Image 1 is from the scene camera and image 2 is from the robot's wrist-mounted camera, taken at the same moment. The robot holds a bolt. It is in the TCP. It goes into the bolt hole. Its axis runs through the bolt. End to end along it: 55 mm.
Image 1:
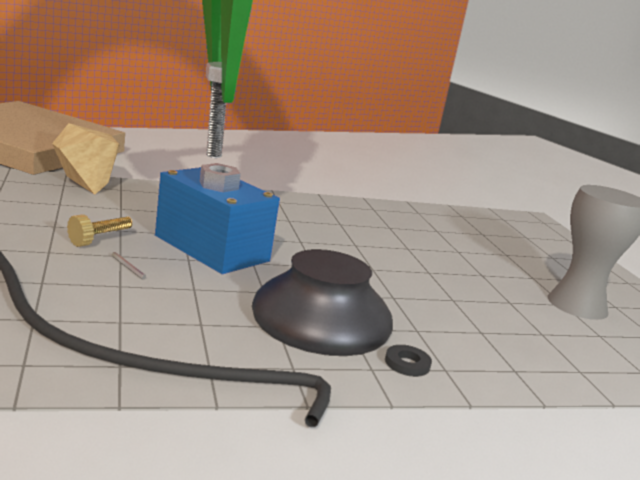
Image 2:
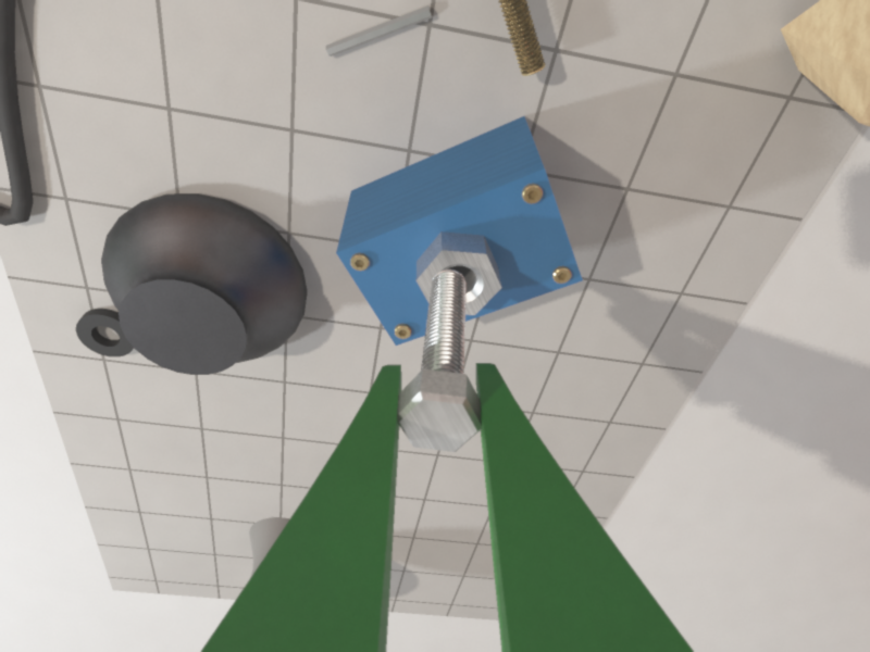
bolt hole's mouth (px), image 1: (221, 169)
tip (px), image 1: (214, 155)
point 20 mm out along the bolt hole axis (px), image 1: (224, 138)
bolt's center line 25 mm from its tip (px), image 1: (217, 116)
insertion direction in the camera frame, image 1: [-0.16, 0.92, 0.37]
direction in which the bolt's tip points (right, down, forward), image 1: [-0.14, 0.89, 0.44]
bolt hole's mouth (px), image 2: (459, 284)
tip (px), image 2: (448, 284)
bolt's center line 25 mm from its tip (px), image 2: (444, 337)
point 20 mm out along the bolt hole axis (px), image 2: (462, 325)
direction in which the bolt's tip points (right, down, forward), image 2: [0.06, -0.58, 0.81]
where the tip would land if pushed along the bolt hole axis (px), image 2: (447, 265)
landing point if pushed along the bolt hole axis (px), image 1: (212, 170)

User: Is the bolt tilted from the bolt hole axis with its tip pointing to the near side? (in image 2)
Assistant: no

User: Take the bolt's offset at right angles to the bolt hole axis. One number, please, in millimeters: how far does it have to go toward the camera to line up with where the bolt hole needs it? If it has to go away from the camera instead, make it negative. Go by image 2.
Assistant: -6.9 mm

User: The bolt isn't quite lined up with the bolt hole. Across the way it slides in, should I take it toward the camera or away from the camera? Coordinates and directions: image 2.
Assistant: away

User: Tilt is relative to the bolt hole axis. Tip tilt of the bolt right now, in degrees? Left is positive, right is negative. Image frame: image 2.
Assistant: -4°

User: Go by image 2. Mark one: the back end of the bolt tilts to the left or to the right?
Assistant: left
